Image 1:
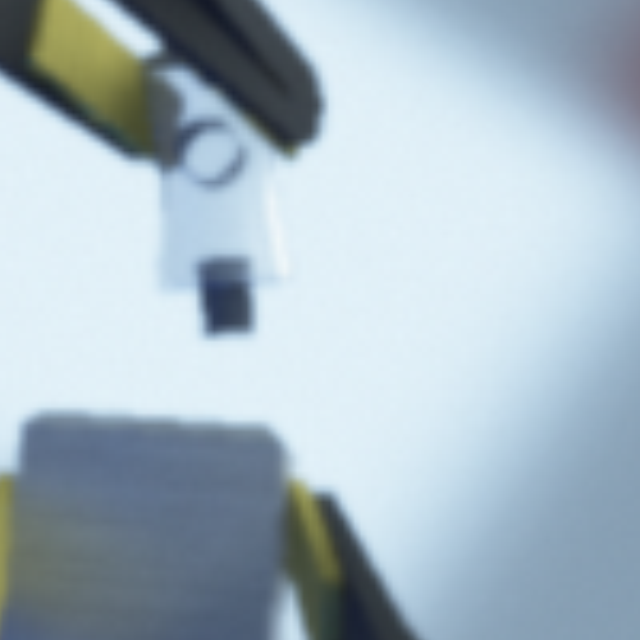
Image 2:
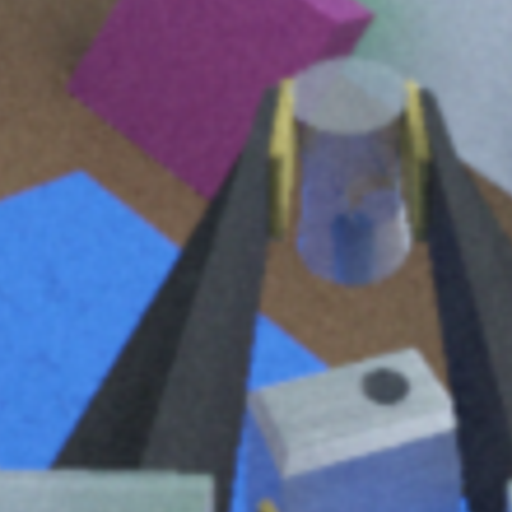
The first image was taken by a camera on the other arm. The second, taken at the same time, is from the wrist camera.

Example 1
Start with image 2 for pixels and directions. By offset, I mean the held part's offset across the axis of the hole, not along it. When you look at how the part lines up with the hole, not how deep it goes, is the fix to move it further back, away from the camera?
No
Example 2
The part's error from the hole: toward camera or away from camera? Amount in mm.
Away from camera, 9.7 mm.
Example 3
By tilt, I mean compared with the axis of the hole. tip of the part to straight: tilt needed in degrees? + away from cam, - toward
-12°
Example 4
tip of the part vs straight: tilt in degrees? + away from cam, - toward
+12°
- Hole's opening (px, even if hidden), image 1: (212, 427)
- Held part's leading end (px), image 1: (229, 336)
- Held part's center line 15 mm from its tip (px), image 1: (219, 206)
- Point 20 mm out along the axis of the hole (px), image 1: (227, 242)
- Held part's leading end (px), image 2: (354, 271)
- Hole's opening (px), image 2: (385, 386)
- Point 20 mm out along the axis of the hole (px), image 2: (391, 264)
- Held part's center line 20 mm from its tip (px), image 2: (350, 166)
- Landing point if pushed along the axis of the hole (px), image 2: (352, 338)
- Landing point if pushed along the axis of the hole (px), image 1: (221, 438)
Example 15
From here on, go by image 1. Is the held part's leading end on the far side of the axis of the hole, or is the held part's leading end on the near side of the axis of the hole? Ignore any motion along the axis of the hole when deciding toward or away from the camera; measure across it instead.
Far side
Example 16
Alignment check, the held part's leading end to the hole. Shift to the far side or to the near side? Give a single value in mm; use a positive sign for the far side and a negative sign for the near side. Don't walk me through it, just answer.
-10.9
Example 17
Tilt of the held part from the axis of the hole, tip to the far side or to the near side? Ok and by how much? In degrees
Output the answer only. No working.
8° to the far side
